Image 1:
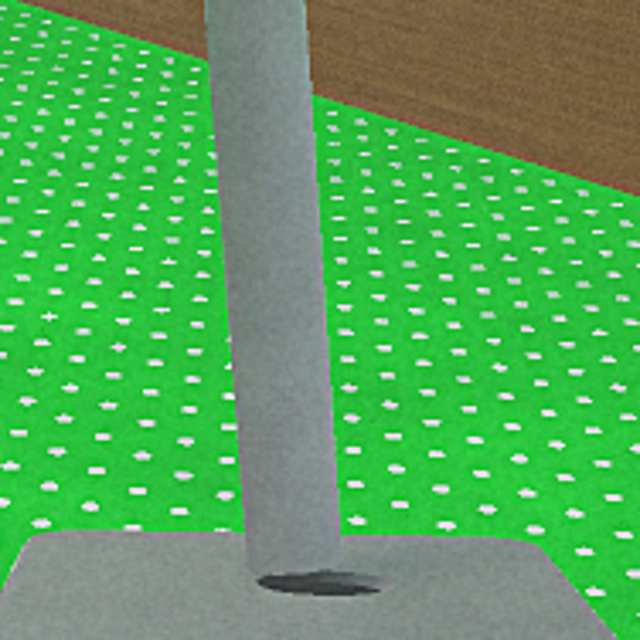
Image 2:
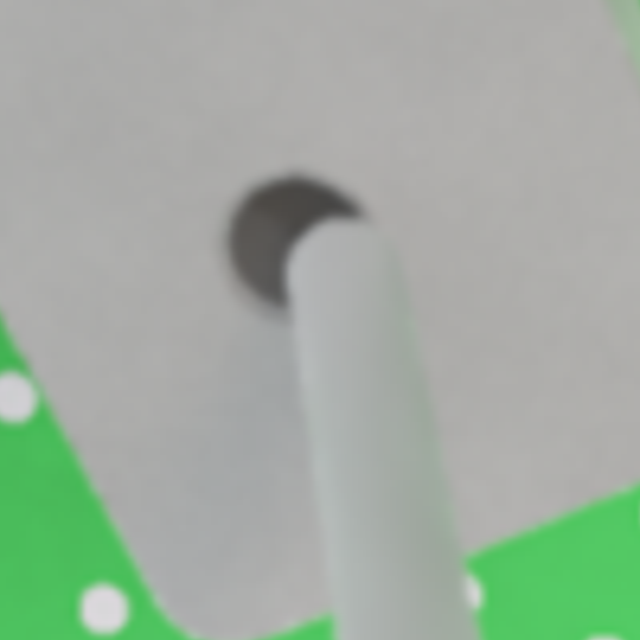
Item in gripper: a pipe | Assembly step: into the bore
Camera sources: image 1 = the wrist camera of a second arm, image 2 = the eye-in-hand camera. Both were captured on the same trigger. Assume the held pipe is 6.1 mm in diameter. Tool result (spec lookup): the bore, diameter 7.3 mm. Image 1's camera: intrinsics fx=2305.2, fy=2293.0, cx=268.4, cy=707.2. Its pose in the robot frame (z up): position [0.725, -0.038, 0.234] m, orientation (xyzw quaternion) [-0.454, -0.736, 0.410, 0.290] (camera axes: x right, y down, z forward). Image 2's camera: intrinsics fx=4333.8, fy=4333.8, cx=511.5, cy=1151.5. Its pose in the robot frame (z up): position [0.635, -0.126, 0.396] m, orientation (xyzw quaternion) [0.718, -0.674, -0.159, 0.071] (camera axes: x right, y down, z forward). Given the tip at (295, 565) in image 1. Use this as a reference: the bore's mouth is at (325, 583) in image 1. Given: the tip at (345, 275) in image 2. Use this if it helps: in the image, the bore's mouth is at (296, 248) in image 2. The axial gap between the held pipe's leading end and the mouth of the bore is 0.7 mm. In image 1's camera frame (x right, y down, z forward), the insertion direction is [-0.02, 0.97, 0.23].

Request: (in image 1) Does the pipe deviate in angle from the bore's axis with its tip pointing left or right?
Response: Right

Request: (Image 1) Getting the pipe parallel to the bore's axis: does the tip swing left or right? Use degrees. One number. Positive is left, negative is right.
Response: +5

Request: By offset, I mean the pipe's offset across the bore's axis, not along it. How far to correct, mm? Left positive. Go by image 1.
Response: -1.9 mm

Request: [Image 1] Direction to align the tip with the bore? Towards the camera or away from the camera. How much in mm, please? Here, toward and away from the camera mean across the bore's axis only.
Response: Towards, 2.1 mm

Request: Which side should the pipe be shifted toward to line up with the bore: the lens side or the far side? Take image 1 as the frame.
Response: the lens side
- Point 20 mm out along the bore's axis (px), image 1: (334, 259)
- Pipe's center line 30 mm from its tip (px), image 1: (259, 78)
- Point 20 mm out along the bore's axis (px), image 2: (282, 400)
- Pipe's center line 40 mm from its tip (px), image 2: (396, 568)
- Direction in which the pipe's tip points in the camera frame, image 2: [-0.09, -0.50, 0.86]
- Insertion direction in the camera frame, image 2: [-0.01, -0.54, 0.84]
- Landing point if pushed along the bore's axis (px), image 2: (346, 270)
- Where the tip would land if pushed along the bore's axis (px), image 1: (294, 576)

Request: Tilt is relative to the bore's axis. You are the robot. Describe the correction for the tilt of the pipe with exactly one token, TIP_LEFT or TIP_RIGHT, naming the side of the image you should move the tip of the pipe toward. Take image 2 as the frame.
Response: TIP_RIGHT

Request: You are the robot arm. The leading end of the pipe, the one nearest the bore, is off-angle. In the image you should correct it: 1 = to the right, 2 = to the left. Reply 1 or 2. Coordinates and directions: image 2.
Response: 1
